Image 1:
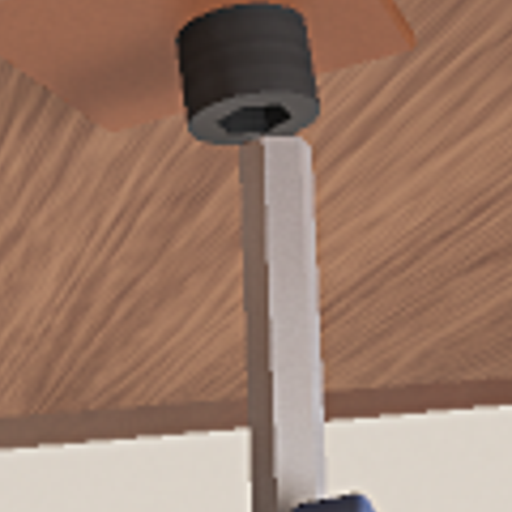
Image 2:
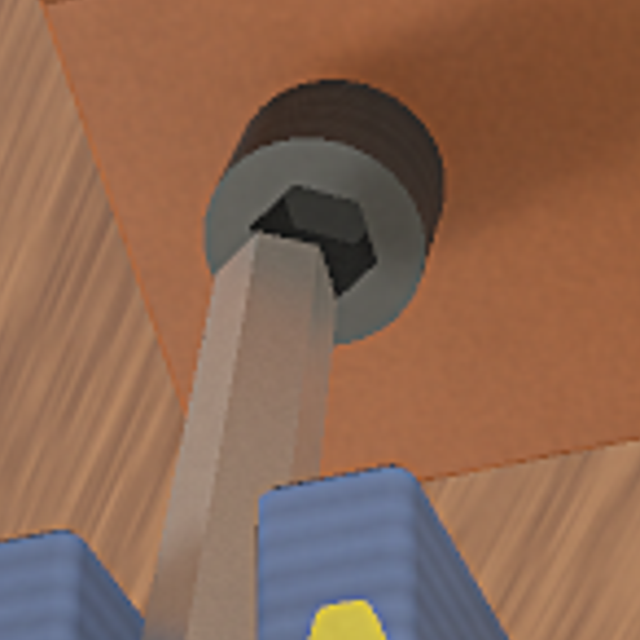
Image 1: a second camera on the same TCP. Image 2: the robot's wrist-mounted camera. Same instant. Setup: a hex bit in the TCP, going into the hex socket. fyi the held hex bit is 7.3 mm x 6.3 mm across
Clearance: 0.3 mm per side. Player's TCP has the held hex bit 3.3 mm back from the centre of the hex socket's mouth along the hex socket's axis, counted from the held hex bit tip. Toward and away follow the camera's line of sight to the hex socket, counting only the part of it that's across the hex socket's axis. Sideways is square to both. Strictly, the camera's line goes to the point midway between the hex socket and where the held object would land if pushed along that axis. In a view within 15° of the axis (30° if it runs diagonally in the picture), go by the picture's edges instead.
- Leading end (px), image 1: x=275, y=142
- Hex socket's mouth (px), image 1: x=254, y=119
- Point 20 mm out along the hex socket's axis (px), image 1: x=284, y=311
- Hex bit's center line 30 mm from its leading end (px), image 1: x=287, y=447
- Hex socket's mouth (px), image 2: x=313, y=244
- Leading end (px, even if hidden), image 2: x=277, y=284
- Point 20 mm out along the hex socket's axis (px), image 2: x=252, y=397
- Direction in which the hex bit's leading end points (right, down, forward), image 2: [0.04, -0.38, 0.92]
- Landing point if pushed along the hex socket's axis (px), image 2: x=286, y=261
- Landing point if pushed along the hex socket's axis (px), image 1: x=270, y=112
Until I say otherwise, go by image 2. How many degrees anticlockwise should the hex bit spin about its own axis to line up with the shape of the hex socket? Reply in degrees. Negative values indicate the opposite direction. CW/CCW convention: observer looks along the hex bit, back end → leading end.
0.0
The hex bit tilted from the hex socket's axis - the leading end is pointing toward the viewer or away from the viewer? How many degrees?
Away, 4.5°
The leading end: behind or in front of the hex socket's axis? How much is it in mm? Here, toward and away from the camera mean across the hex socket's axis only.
Behind, 2 mm
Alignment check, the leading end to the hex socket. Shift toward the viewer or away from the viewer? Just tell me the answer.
Toward
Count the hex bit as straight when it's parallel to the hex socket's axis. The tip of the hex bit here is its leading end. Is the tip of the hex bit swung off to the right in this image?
No.
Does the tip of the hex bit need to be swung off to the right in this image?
Yes.
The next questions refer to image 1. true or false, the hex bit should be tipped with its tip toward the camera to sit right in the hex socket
false
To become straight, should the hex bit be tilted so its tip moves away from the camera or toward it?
It should be tilted so its tip moves away from the camera.
